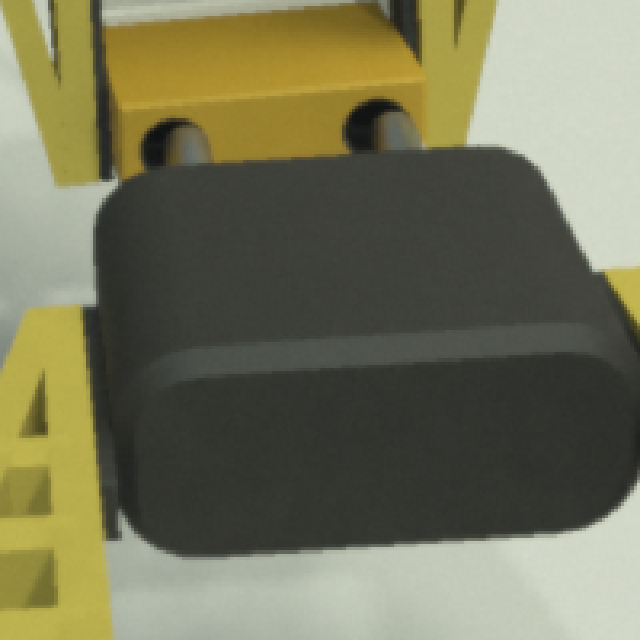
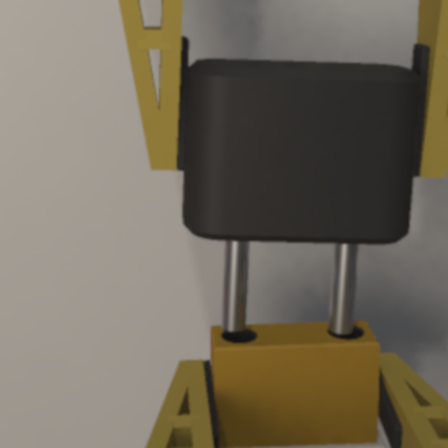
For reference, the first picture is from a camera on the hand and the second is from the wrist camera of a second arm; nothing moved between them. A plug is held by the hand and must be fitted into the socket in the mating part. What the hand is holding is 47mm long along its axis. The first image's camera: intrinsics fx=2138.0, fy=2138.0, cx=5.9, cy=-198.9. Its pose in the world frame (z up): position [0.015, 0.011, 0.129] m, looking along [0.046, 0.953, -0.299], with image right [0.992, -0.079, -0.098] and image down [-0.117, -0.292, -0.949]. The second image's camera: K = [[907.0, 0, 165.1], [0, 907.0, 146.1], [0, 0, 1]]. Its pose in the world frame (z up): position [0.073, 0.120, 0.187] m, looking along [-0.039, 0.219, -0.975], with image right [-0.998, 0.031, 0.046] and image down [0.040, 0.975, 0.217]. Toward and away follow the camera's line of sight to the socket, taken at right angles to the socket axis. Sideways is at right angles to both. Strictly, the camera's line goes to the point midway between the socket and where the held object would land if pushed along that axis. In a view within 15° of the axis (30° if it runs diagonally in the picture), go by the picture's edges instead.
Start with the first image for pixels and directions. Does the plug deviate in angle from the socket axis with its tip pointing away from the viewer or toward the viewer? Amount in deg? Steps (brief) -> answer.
If it were straight, the plug would be seen about 28° from end-on
It's seen about 30° from end-on
Its tail end leans 30 - 28 = 2° away from the viewer, so its tip points toward the viewer
So: 2° toward
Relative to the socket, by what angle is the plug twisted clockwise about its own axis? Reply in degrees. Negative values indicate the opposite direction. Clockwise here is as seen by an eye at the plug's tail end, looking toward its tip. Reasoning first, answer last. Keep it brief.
Across its tip, its midline runs from x=163, y=146 to x=414, y=128
Matched to the socket, that would run from x=163, y=146 to x=414, y=128
So it's rolled about 0°
So: 0
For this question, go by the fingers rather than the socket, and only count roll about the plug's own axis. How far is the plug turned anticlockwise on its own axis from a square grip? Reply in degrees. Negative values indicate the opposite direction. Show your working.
Across its tip, its midline runs from x=163, y=146 to x=414, y=128
Square in the fingers, that would run from x=163, y=146 to x=414, y=128
So it's rolled about 0°
So: 0
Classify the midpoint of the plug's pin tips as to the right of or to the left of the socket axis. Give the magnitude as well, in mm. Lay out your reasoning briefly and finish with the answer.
Tip at x=289, y=137, socket at x=275, y=140
Gap along the axis ≈ 0.9 mm
Pushed straight in, it lands at x=287, y=133
Its miss has a component of 13.5 px to the right
Scale that way ≈ 10.83 px/mm
Offset = 13.5 / 10.83 = 1.2 mm
So: 1.2 mm right
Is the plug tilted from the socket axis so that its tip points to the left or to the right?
right
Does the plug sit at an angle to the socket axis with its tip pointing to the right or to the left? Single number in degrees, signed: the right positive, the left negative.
4
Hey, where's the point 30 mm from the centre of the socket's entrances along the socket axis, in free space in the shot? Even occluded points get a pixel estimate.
x=350, y=303
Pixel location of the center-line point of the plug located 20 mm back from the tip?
x=323, y=253
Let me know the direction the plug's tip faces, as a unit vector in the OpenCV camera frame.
[-0.02, -0.33, 0.94]
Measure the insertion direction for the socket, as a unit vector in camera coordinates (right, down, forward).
[-0.08, -0.28, 0.96]
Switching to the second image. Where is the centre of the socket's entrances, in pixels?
x=292, y=333
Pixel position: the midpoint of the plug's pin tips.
x=286, y=330
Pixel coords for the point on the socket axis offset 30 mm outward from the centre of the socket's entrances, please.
x=293, y=170
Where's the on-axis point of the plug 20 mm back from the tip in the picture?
x=293, y=221
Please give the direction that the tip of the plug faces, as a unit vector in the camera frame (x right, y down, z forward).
[-0.03, 0.98, 0.18]
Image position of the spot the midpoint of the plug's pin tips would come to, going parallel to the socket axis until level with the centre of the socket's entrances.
x=286, y=335
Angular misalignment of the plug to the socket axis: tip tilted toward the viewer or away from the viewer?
toward
